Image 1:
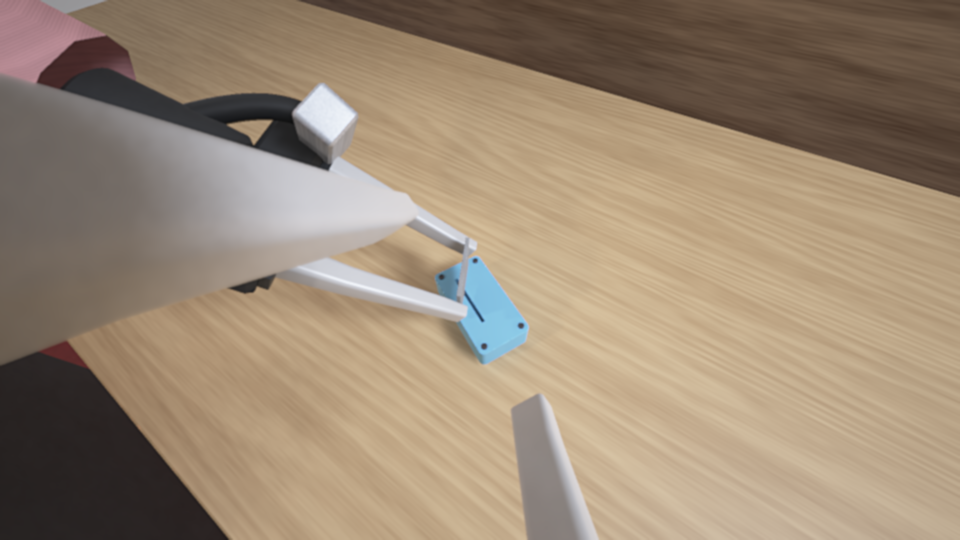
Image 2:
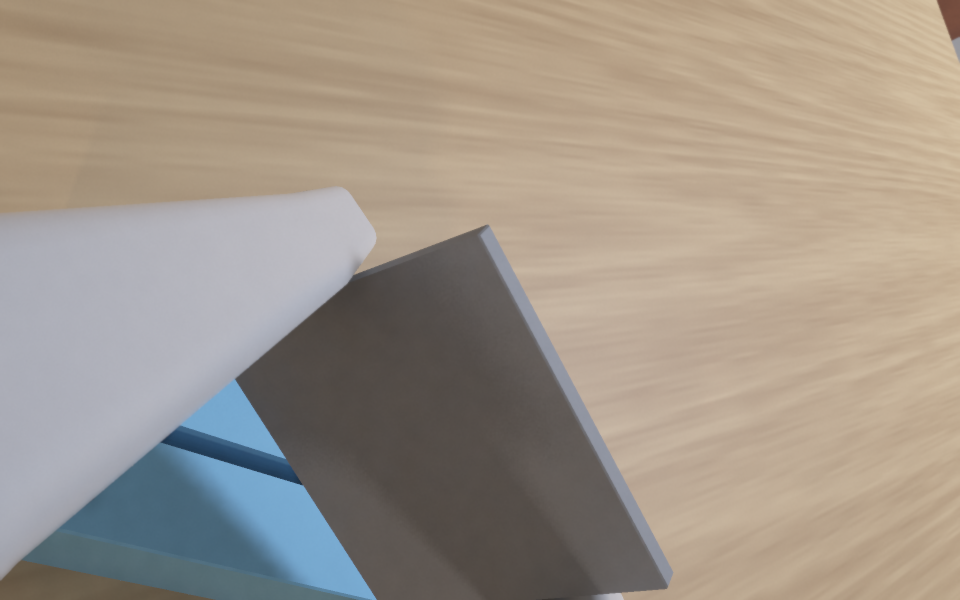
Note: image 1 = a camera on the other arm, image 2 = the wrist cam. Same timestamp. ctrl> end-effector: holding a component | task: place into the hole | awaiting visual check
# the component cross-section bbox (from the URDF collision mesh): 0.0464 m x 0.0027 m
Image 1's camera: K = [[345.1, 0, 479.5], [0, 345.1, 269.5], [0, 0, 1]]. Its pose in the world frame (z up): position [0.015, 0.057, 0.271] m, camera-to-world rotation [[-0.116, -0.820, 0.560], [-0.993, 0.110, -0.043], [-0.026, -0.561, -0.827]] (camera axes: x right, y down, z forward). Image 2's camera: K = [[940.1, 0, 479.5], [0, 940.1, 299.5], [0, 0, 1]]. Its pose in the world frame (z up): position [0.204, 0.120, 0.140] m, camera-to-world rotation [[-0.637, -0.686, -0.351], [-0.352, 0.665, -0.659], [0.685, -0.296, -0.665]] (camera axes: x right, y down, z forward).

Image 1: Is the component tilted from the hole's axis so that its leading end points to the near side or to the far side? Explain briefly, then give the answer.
If it were straight, the component would be seen about 31° from end-on
It's seen about 24° from end-on
Its tail end leans 31 - 24 = 7° to the near side, so its leading end points to the far side
Answer: far side
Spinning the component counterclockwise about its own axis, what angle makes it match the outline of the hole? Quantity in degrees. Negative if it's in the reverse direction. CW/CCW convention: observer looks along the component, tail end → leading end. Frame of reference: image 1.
36
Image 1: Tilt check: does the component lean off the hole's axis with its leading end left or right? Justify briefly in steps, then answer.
Leading end at (462, 291)
30 mm back along its center line: (463, 275)
If it were straight, that would be at (460, 270)
The difference has a component of 2.5 px right
At about 1.37 px/mm, that's 2.5 / 1.37 = 1.8 mm
Its tail end leans asin(1.8 / 30) = 3° that way, so its leading end points left
Answer: left
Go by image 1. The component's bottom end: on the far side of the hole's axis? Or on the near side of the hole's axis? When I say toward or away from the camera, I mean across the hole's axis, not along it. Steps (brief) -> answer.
Image 1: leading end at (462, 291), hole at (469, 299)
Image 2: leading end at (304, 474), hole at (300, 474)
Let g be the gap along the axis, d the offset away from image 1's camera, and s the offset to the right in image 1
s ≈ -4.3 mm
In image 1 it looks 6.8 mm out along the axis: 0.49 g + 0.87 d + 0.01 s = 6.8
In image 2 it looks 0.5 mm out along the axis: 0.57 g - 0.5 d + 0.65 s = 0.5
Solving: g = 8.5 mm, d = 3.1 mm
Answer: far side
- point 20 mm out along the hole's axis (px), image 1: (467, 286)
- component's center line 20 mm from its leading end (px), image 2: (413, 451)
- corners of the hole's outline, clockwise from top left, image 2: (153, 417), (423, 502), (421, 521), (148, 438)
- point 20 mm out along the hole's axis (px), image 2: (385, 447)
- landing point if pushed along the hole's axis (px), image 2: (270, 484)
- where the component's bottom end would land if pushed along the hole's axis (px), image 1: (463, 296)
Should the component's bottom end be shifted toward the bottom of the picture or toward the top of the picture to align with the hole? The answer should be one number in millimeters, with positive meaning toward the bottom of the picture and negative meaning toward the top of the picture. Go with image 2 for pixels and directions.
-0.2
